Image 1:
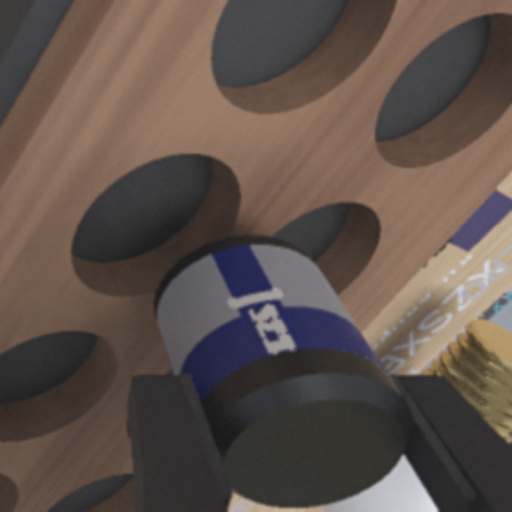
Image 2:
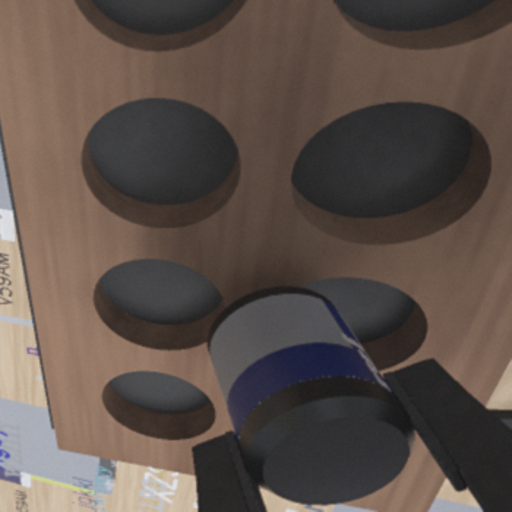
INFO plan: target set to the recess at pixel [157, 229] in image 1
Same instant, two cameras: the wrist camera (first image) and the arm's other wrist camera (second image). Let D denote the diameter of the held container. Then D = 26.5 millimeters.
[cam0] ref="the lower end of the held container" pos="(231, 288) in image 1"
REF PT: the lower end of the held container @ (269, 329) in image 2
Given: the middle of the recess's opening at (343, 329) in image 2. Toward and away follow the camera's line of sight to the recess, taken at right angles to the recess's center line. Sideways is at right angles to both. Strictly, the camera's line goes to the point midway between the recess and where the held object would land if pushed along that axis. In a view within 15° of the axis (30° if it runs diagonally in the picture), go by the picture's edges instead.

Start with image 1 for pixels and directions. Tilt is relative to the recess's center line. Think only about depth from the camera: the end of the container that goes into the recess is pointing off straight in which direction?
Away from the camera

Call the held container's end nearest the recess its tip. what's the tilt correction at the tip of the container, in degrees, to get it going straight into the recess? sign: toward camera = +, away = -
+11°

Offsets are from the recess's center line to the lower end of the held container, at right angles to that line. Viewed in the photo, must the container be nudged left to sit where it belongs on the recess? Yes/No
Yes

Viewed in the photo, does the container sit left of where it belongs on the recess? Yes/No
No

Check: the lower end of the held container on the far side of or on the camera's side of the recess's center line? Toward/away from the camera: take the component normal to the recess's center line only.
far side

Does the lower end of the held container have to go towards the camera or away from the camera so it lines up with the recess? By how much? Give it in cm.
towards, 1.56 cm

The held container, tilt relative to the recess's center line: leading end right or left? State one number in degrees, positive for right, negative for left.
11

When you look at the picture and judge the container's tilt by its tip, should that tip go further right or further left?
The tip should go further left.
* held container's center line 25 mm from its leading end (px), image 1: (301, 432)
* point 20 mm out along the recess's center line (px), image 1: (233, 331)
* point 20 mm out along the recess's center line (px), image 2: (366, 418)
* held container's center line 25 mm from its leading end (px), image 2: (325, 444)
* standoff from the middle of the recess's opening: 0.59 cm
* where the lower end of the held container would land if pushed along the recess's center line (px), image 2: (267, 307)
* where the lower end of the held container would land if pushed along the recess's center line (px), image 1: (210, 262)
